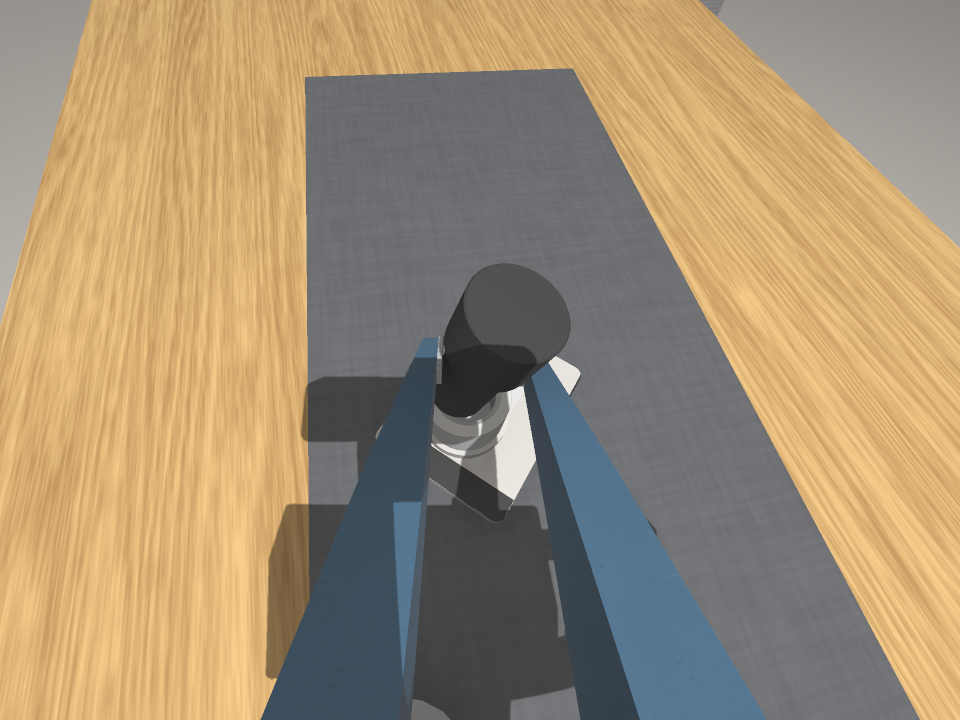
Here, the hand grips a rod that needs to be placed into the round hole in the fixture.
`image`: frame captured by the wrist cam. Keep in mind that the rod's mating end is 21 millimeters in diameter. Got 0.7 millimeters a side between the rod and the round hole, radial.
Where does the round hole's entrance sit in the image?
(468, 392)

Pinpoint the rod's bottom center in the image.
(458, 388)

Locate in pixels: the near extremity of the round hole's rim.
(465, 420)

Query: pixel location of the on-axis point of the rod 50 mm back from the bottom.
(511, 320)

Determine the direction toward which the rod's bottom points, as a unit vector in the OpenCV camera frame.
[-0.30, 0.40, 0.87]

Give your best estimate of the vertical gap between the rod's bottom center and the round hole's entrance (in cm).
1.37 cm

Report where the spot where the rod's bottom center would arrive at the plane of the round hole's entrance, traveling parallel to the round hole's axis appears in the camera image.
(457, 402)

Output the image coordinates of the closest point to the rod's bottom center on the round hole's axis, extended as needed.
(470, 378)

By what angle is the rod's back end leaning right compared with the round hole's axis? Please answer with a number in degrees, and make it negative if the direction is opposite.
13

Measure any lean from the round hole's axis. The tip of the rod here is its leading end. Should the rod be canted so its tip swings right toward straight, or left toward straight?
Right

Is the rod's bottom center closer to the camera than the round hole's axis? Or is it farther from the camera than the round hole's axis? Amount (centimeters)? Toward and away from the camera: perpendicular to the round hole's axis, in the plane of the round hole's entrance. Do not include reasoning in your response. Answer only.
Closer, 0.43 cm

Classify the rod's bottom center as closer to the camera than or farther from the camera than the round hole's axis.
Closer

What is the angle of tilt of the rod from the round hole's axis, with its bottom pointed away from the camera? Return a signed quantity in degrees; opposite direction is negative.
1
